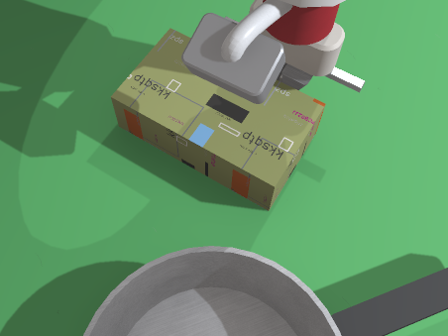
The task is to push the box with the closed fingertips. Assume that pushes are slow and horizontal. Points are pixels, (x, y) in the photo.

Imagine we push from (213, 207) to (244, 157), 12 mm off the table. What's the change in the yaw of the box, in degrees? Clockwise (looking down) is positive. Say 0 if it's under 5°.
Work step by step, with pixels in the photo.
In the photo, it goes mostly up.
The center of mass is at (217, 115). Projected to the push's height, it's at (217, 122).
The push's line passes right of the center of mass.
Pushing up, right of the center of mass, turns it counterclockwise.
Answer: -18
